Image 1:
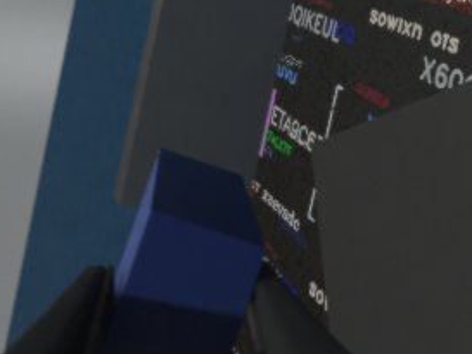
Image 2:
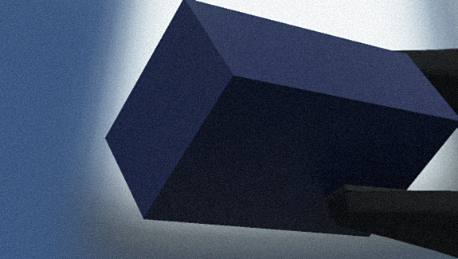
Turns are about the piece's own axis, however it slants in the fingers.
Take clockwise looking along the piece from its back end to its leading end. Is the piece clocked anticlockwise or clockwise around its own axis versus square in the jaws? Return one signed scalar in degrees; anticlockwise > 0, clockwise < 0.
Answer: -20
